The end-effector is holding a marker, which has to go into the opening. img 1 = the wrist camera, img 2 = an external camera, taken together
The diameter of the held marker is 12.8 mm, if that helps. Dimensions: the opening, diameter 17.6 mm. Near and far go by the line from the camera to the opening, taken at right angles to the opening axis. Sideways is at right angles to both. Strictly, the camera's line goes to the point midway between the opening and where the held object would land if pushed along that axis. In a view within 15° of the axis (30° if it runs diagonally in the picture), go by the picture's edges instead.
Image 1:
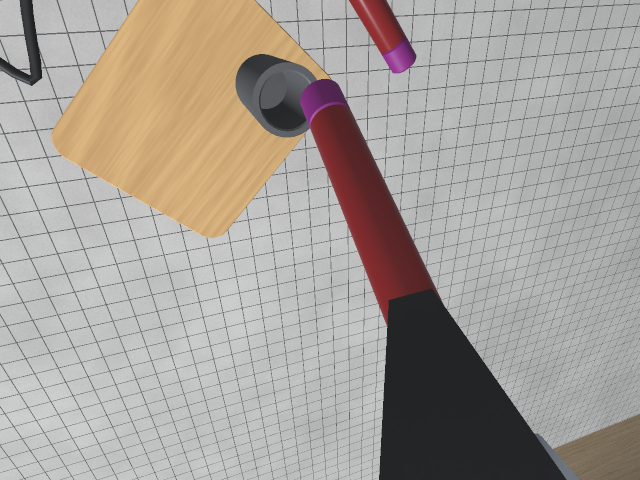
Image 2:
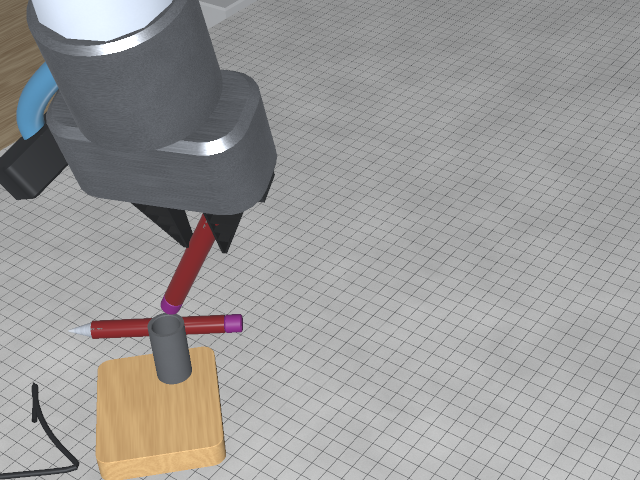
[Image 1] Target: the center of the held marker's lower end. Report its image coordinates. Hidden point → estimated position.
[319, 95]
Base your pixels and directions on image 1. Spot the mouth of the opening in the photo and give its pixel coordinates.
[288, 101]
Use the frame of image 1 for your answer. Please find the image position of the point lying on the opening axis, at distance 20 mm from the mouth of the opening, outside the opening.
[305, 113]
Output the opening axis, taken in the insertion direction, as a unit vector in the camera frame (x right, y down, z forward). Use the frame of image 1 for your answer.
[-0.31, -0.46, 0.83]
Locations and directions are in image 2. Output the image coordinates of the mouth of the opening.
[165, 324]
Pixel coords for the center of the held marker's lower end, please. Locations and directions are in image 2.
[170, 306]
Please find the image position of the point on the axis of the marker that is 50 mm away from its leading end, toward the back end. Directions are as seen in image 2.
[190, 265]
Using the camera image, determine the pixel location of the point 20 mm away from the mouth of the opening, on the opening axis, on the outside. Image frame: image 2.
[161, 300]
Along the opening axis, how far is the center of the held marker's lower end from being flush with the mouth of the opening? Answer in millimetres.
8.0 mm
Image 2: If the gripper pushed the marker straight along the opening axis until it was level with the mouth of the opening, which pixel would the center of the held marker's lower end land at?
[171, 316]
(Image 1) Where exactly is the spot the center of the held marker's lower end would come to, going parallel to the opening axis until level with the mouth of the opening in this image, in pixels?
[312, 91]
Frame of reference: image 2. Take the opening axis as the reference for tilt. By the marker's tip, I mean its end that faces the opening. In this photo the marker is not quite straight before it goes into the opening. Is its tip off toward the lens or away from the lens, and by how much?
Away from the lens, 24°
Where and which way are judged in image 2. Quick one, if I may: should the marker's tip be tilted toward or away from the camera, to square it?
Toward
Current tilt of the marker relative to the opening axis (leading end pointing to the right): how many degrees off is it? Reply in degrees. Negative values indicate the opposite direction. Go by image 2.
-18
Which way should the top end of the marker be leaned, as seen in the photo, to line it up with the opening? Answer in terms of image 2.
Left
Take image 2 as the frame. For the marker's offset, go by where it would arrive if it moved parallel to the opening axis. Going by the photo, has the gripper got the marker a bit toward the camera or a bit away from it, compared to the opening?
A bit away from the camera, 7.0 mm.
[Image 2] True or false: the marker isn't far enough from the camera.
False
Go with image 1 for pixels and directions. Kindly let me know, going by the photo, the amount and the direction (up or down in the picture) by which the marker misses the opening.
Up, 6.3 mm
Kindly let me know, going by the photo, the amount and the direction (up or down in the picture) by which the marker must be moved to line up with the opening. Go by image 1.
Down, 6.3 mm
